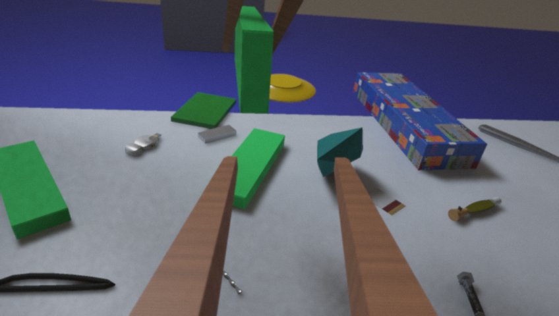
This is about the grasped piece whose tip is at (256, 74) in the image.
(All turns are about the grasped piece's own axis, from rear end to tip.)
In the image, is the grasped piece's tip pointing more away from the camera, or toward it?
Toward

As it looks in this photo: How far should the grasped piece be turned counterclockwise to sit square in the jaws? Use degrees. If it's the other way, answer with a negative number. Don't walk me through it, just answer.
-17
